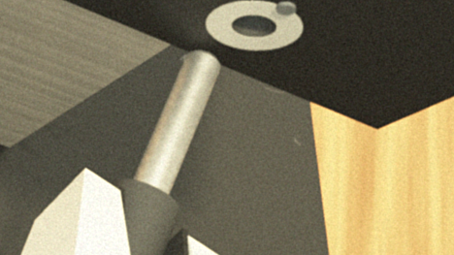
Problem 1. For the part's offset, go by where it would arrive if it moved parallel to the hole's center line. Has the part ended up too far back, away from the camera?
Yes

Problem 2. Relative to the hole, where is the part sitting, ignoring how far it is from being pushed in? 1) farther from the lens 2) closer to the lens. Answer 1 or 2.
1

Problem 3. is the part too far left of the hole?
yes

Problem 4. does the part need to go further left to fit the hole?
no

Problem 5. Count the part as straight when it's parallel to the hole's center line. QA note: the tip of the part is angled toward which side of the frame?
Right

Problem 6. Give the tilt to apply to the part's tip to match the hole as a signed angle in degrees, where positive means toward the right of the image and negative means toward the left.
-16°

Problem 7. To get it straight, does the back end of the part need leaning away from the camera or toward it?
Away from the camera
